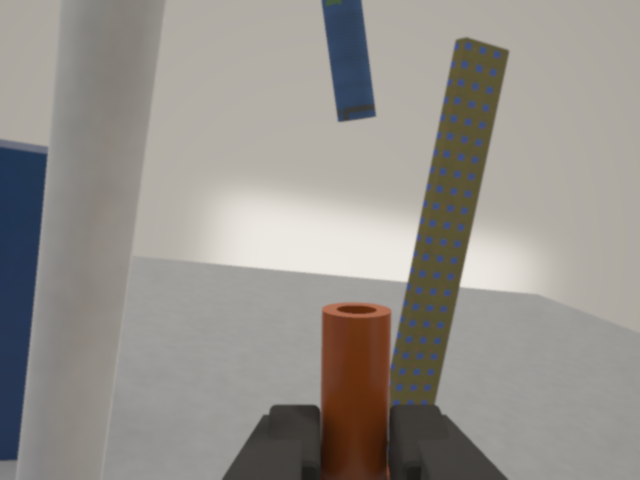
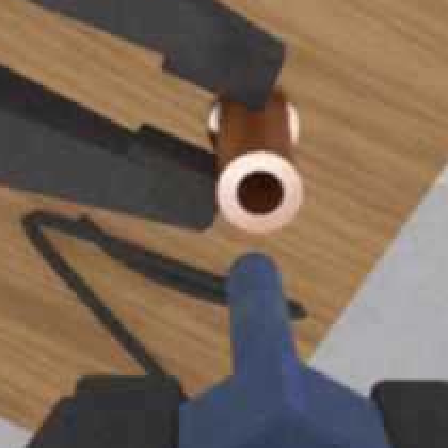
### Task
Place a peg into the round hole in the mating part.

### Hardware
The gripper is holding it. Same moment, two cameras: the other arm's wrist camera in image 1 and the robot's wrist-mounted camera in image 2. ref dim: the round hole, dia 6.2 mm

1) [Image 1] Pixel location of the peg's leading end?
(357, 119)

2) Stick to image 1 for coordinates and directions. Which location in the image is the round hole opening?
(356, 309)

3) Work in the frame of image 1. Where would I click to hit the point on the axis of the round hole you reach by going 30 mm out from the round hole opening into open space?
(360, 111)

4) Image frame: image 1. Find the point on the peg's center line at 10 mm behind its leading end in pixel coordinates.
(347, 48)

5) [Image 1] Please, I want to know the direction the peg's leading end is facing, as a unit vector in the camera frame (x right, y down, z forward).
[0.14, 0.98, 0.16]

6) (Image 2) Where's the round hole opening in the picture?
(260, 192)

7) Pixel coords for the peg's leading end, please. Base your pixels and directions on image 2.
(253, 278)

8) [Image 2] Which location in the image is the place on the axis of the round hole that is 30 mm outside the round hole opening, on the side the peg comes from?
(270, 296)

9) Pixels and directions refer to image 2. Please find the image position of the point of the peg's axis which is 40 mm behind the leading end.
(273, 422)

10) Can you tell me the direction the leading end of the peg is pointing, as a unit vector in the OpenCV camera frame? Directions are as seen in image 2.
[0.00, -0.04, 1.00]

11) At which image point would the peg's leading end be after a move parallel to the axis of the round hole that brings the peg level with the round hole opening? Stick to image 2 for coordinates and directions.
(246, 182)

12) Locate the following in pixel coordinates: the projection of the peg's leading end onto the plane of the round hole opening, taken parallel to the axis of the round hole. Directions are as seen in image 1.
(353, 312)

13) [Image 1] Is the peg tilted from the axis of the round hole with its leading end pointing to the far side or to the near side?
Far side

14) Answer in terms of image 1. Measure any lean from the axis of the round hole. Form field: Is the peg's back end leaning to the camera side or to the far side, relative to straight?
The back end leans 4° to the camera side.

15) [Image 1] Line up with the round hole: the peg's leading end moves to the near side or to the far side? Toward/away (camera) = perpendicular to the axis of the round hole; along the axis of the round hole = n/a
Far side

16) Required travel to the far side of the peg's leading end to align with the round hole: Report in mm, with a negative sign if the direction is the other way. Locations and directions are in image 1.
+2

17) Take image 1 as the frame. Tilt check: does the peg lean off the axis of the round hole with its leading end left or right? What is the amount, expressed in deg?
Right, 9°

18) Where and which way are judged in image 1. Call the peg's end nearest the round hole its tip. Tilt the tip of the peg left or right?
Left

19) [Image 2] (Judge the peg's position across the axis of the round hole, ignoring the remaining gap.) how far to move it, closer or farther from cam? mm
farther, 2 mm

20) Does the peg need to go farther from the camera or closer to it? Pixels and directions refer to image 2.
Farther from the camera, by 2 mm.
